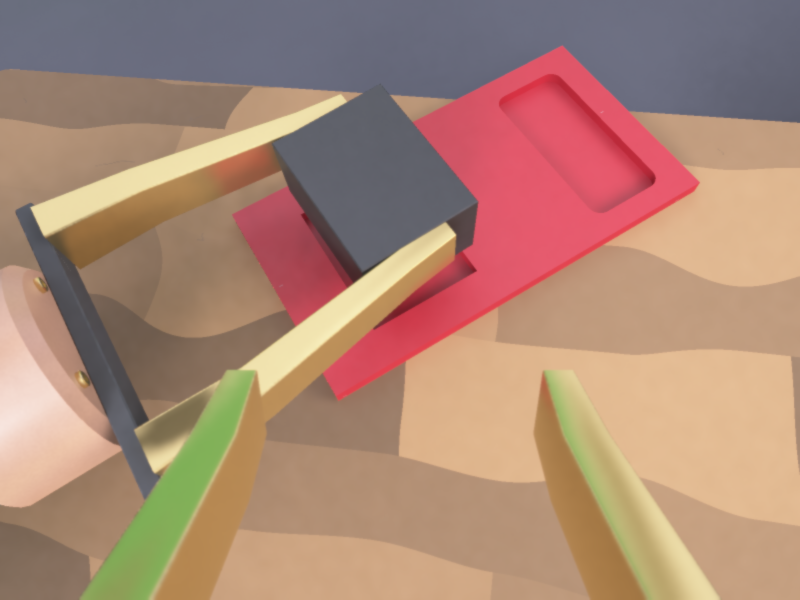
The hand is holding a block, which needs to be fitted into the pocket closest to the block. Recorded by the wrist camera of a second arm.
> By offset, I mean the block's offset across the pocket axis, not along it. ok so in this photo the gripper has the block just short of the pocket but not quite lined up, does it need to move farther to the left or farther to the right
farther to the right
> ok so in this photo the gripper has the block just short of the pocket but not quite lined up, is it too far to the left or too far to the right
too far to the left
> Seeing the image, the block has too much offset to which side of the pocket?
The left
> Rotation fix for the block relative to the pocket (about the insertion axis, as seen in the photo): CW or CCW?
CW
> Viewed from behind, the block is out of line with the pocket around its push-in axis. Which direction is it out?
Counterclockwise
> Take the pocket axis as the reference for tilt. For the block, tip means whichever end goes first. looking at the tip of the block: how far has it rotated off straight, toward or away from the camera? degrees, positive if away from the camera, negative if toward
+3°
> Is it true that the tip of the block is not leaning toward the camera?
Yes
